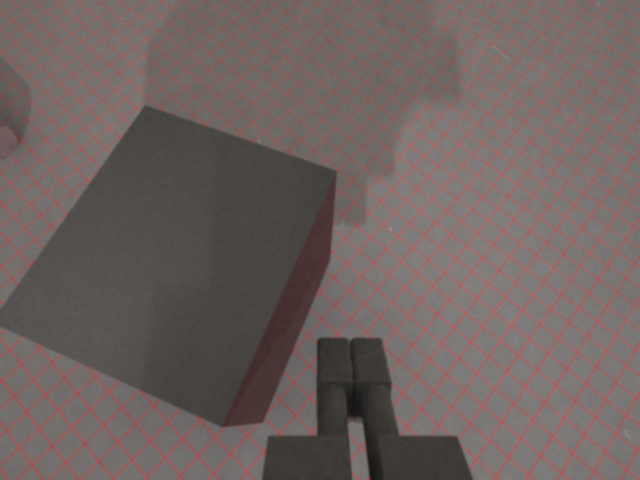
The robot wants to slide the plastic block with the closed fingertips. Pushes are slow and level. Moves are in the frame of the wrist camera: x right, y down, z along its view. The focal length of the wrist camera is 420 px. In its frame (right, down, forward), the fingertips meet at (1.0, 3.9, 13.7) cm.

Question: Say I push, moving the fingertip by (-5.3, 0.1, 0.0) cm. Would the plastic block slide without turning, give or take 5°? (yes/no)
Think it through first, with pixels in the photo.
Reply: The push goes from (349, 357) to (186, 360).
In the photo, it goes mostly left.
The center of mass is at (210, 282).
The push's line passes below the center of mass.
Pushing left, below the center of mass, turns it clockwise.
Answer: no

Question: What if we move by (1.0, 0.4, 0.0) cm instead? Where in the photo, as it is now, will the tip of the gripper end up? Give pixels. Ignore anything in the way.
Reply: (380, 371)

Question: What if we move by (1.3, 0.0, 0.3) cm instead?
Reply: (388, 355)
